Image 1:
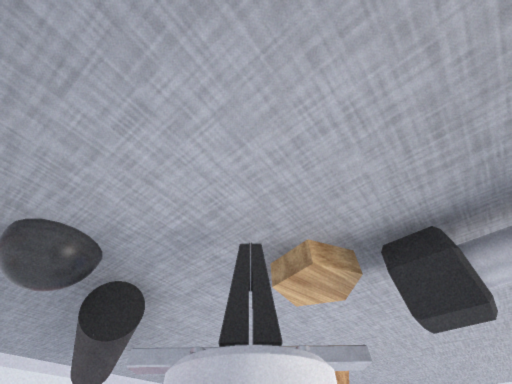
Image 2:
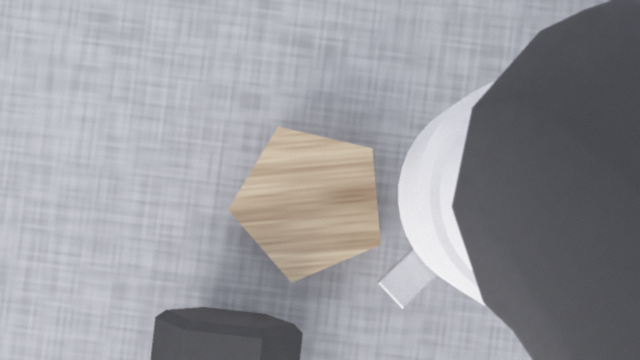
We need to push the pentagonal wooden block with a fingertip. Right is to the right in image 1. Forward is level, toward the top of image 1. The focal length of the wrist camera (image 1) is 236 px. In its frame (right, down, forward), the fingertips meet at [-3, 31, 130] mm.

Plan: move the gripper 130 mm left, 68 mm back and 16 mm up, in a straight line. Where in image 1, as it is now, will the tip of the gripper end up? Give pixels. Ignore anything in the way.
[61, 330]

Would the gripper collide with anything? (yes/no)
yes

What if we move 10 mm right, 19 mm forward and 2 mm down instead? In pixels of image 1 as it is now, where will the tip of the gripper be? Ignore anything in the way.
[269, 220]

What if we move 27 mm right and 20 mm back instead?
[296, 266]

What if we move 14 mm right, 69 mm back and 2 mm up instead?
[270, 306]
